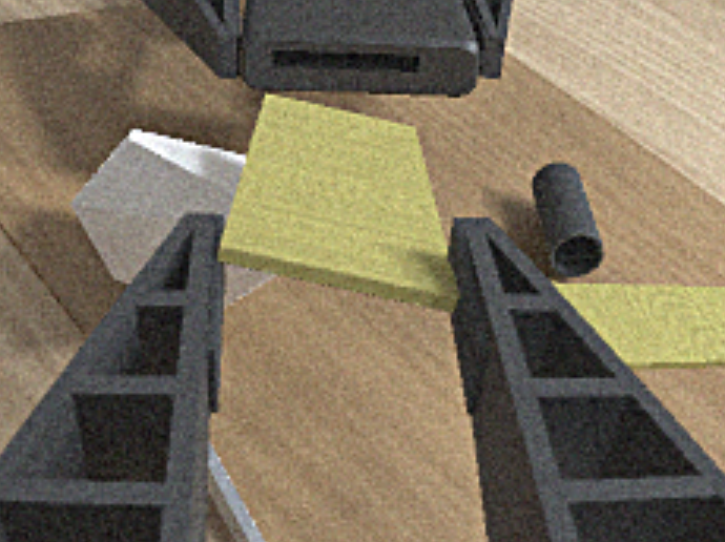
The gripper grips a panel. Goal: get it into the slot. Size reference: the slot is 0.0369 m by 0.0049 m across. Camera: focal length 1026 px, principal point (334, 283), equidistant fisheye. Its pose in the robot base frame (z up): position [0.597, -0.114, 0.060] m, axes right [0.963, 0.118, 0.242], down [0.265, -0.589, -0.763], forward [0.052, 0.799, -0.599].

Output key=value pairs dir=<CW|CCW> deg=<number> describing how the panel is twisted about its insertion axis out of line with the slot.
dir=CW deg=10

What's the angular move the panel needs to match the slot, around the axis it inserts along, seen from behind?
10 degrees counterclockwise

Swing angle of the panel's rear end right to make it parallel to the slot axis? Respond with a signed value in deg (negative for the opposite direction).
1

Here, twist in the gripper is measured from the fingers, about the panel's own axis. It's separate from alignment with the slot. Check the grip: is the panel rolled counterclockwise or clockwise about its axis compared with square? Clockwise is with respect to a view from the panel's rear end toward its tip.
clockwise

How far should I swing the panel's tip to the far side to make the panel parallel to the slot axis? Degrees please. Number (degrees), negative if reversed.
-16

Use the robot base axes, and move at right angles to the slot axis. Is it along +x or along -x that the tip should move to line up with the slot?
+x

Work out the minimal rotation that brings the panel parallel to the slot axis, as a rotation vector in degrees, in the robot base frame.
[15, 2, 6]

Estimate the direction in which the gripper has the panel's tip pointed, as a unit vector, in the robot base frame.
[-0.05, 0.97, -0.24]
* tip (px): (339, 115)
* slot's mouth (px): (345, 61)
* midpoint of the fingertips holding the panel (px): (337, 246)
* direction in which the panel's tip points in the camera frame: [0.01, -0.40, 0.92]
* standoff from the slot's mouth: 28.9 mm
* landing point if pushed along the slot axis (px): (335, 58)
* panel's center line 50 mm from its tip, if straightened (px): (349, 249)
